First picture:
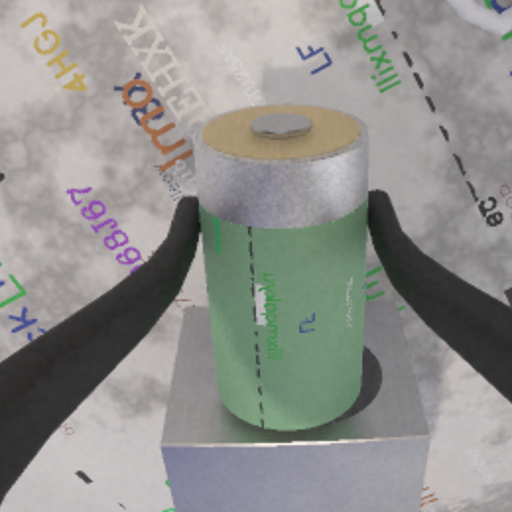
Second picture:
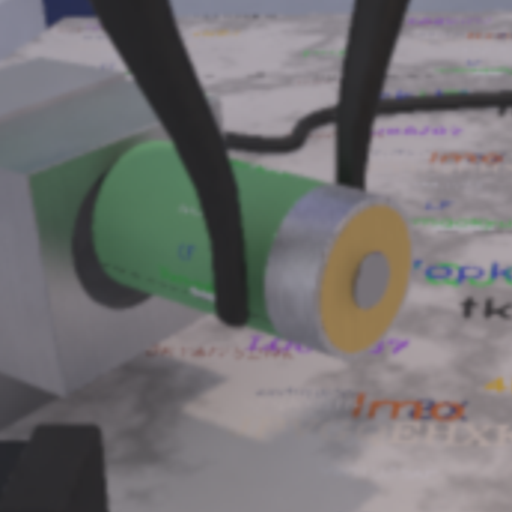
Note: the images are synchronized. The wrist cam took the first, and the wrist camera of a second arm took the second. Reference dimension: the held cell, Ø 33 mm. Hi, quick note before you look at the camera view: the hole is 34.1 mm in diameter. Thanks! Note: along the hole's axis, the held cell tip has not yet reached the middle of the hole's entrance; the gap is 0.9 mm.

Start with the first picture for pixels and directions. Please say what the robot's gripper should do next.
Shift the held cell 4.8 mm right and 3.4 mm to the far side. Then slide it straight in.
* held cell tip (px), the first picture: x=289, y=381
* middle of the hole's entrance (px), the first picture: x=309, y=374
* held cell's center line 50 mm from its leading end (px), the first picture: x=282, y=182
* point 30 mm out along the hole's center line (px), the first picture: x=308, y=267
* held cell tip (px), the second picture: x=148, y=213
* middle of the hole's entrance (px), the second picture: x=131, y=234
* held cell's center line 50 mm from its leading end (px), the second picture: x=324, y=266
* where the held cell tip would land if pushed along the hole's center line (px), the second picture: x=145, y=213
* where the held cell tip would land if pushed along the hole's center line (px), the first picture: x=289, y=384

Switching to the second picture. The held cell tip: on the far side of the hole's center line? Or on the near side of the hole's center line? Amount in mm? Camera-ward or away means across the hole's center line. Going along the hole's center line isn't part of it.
far side, 2.4 mm

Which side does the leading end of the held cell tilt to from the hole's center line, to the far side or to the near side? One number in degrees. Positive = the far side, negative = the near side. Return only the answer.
-1
